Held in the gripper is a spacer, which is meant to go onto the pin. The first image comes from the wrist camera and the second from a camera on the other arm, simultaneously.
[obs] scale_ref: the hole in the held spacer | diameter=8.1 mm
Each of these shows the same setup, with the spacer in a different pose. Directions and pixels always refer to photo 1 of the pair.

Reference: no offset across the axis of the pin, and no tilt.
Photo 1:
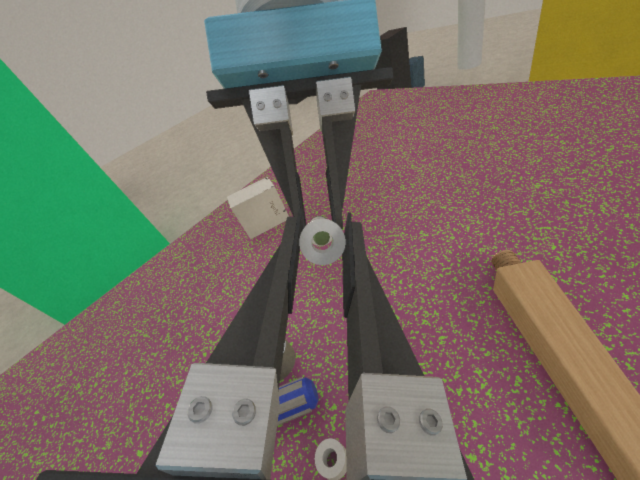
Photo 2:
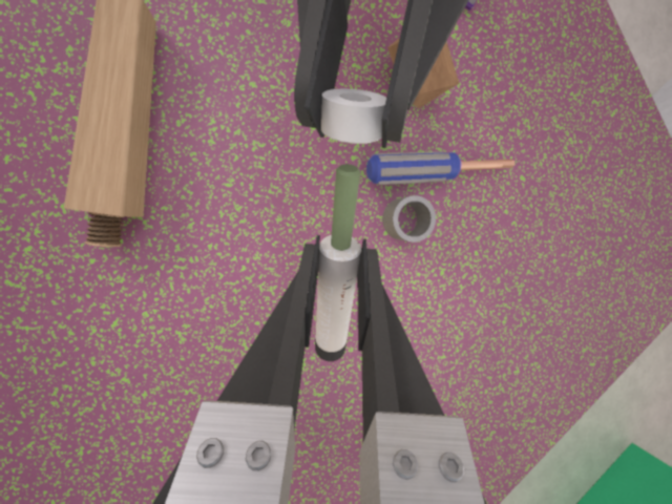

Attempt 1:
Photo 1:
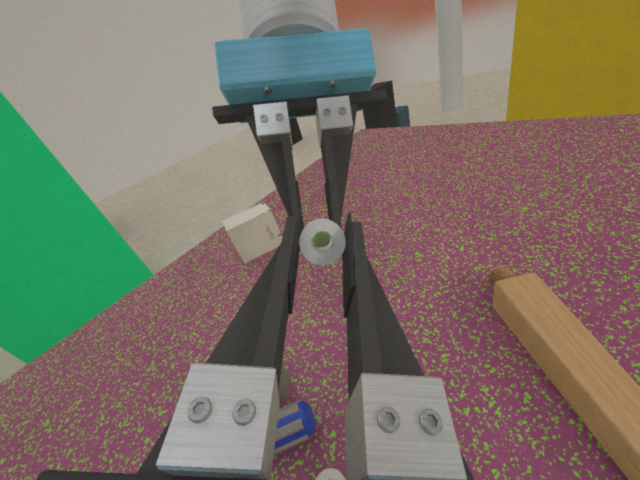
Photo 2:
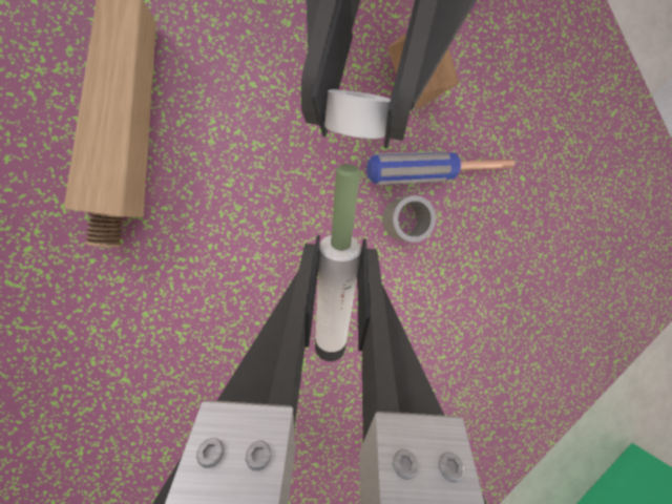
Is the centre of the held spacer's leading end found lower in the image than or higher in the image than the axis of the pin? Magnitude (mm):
lower, 1.0 mm
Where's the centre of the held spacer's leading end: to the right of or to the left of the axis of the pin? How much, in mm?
left, 0.7 mm
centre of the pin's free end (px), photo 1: (322, 238)

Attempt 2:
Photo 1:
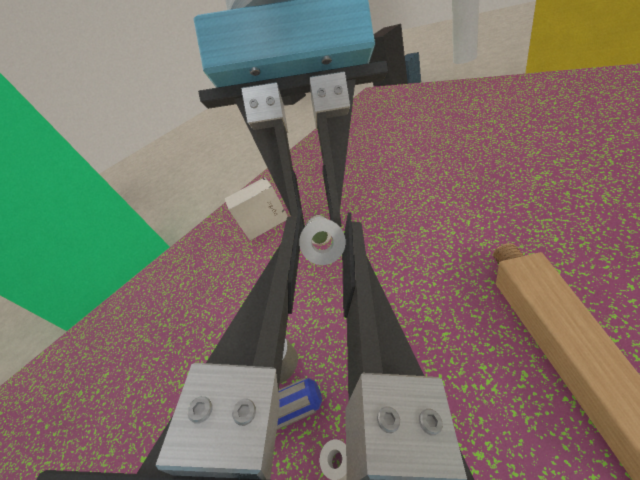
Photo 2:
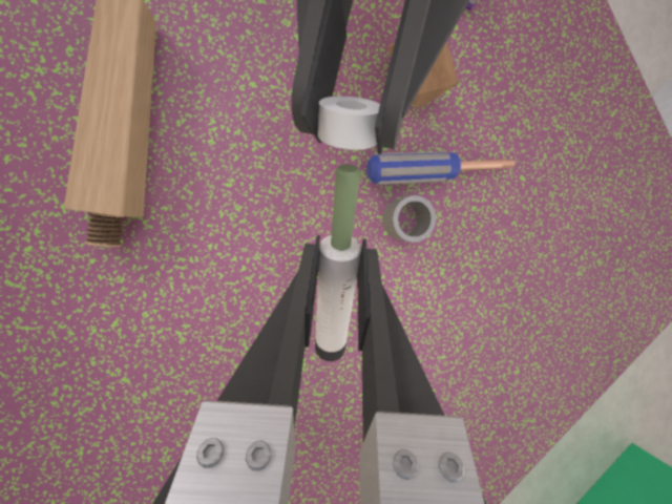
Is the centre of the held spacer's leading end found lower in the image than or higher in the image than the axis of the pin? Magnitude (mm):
lower, 1.0 mm
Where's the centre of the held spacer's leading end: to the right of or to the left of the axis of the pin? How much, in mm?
right, 1.0 mm
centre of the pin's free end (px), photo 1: (319, 235)

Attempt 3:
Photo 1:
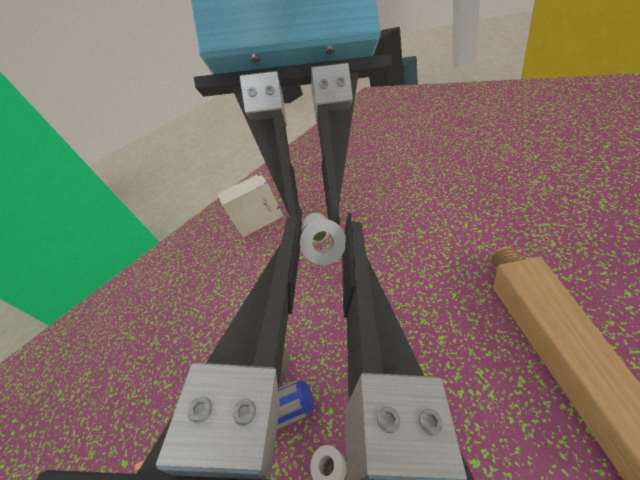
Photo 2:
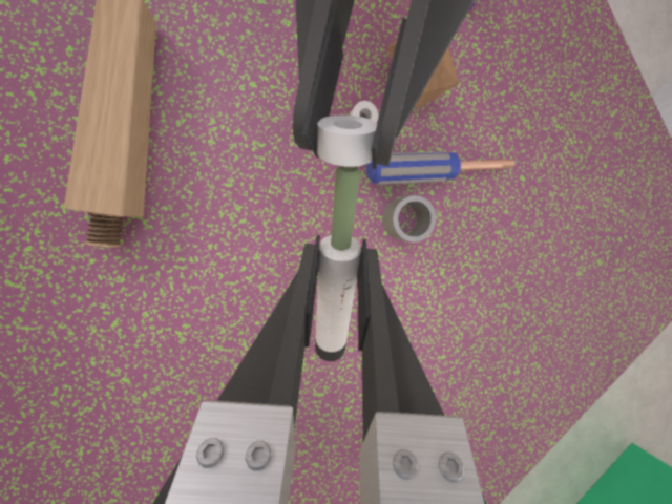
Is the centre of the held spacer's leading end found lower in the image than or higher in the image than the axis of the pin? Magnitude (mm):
lower, 2.8 mm
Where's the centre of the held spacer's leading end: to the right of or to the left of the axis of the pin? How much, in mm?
right, 1.3 mm
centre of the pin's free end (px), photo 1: (317, 232)
